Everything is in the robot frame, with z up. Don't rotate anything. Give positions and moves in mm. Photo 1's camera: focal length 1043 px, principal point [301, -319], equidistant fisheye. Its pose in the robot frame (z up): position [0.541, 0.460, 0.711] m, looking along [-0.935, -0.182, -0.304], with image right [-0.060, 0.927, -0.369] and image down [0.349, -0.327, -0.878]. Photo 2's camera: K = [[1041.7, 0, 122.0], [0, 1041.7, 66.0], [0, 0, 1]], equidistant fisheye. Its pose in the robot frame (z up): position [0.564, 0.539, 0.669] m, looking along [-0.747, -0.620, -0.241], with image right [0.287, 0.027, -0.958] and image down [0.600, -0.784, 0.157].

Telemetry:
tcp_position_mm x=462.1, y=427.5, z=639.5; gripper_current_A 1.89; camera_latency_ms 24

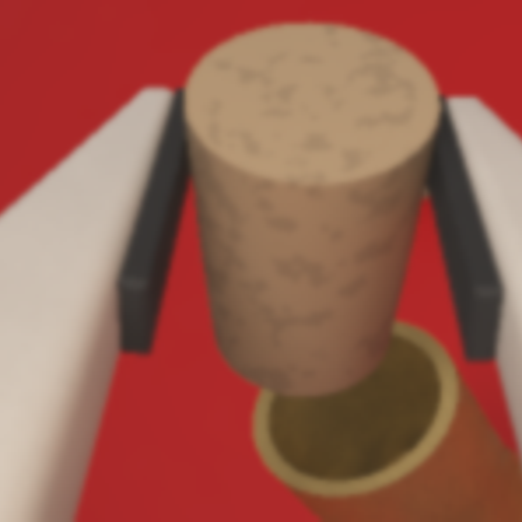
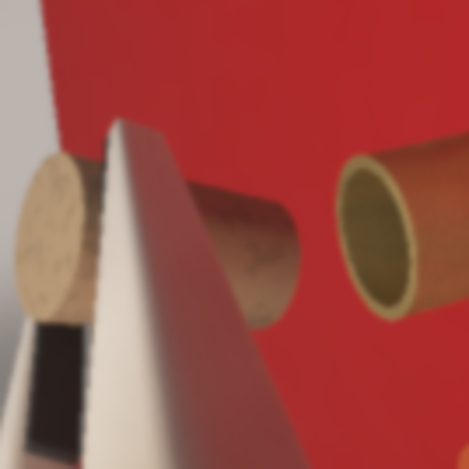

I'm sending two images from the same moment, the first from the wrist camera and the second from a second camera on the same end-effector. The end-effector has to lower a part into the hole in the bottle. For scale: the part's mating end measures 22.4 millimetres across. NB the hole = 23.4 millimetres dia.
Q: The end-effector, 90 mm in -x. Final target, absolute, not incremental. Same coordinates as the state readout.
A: x=372.1, y=427.5, z=639.5
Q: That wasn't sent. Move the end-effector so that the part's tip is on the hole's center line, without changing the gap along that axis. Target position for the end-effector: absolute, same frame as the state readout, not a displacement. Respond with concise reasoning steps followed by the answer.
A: Now at x=462.1, y=427.5, z=639.5
Move by x=-0.8, y=-1.3, z=0.0
x: 462.1 - 0.8 = 461.3
y: 427.5 - 1.3 = 426.2
z: 639.5 + 0.0 = 639.5
Final answer: x=461.3, y=426.2, z=639.5
